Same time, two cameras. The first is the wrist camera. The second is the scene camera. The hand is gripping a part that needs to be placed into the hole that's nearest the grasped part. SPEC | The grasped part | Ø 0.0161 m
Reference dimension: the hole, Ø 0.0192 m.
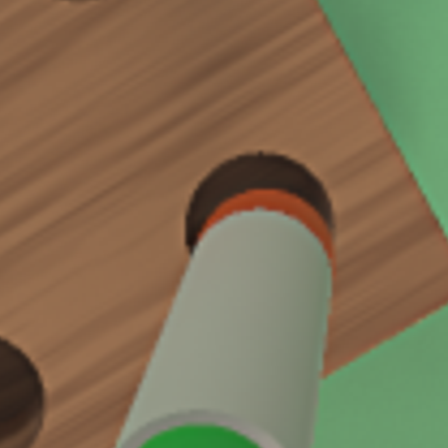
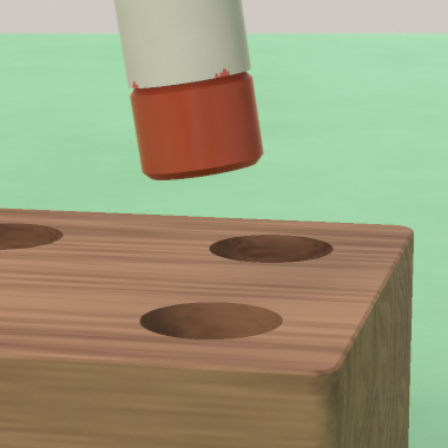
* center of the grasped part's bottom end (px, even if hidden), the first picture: (266,256)
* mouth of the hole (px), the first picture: (259,228)
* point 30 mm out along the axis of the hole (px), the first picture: (285,274)
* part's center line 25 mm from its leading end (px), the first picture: (252,311)
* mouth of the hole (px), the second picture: (211,320)
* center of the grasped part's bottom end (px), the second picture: (204,170)
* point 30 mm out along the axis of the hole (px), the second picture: (209,94)
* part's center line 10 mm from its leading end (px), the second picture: (192,93)
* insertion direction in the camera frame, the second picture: [0.00, 0.95, 0.31]
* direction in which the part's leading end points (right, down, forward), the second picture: [0.15, 0.96, 0.24]
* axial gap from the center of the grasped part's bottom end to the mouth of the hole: 20.1 mm
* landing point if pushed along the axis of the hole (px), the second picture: (205,318)
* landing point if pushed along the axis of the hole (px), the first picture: (250,227)
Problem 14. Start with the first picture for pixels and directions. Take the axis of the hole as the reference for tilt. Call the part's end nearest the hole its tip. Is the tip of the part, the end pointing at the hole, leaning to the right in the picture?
Yes
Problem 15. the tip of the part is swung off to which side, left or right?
right
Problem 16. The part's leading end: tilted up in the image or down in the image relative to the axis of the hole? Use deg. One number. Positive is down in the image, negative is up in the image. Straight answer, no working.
-3
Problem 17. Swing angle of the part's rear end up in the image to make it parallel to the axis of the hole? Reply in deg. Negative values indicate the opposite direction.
3
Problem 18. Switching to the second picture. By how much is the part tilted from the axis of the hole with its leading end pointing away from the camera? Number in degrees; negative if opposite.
-4
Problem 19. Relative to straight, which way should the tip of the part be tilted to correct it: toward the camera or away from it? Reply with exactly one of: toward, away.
away
